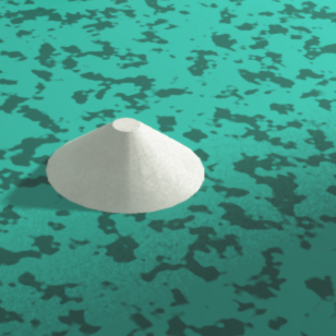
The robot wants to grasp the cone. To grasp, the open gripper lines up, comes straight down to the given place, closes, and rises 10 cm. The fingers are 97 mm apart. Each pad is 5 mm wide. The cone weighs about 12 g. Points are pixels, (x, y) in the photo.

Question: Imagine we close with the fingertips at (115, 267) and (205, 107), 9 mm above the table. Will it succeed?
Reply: No
